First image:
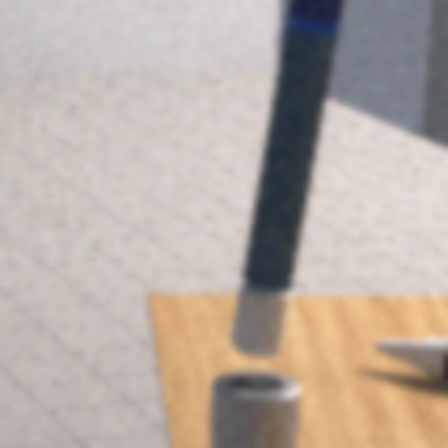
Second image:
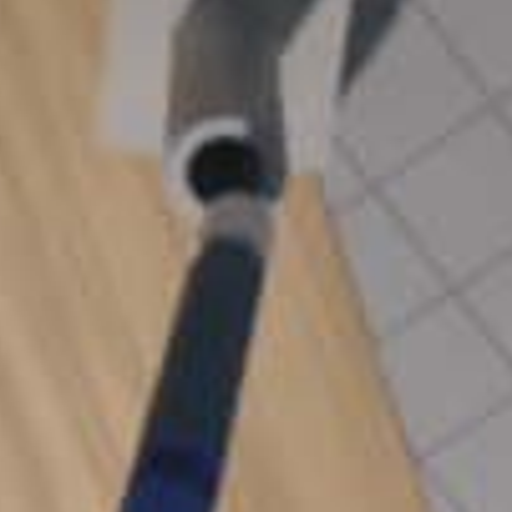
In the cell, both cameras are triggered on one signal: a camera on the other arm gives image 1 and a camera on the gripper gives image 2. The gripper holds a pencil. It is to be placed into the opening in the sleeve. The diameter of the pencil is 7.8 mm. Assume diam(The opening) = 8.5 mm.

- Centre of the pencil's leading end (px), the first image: (254, 352)
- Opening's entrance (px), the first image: (256, 383)
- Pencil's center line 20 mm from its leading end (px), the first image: (278, 217)
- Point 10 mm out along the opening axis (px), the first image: (258, 316)
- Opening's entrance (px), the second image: (225, 173)
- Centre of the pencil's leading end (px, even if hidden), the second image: (239, 223)
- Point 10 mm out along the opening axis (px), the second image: (226, 211)
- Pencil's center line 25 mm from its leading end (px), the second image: (208, 344)
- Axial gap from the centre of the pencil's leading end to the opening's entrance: 3 mm
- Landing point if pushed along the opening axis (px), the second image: (238, 211)
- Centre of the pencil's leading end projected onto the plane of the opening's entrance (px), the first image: (253, 373)

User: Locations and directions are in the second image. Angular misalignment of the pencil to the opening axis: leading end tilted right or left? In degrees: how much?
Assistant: 7.1° right

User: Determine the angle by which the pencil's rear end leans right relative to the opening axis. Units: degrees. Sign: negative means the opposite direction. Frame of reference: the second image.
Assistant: -7.1

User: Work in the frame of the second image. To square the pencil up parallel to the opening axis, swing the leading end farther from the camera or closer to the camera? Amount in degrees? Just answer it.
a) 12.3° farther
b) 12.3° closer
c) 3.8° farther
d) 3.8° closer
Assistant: c

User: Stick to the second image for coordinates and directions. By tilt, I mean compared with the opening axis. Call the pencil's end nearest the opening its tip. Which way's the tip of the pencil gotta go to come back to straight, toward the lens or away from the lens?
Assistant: Away

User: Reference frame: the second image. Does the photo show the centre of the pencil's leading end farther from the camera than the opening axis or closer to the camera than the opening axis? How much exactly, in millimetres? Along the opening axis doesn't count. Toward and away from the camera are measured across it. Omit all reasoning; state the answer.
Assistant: 4 mm farther

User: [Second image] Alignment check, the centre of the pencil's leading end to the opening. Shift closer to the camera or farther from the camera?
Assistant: Closer

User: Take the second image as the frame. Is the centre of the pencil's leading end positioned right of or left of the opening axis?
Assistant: Right

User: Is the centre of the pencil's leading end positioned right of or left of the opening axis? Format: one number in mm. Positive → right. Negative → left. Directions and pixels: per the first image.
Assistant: 0

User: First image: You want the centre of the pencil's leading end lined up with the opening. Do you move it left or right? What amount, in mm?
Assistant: 0 mm
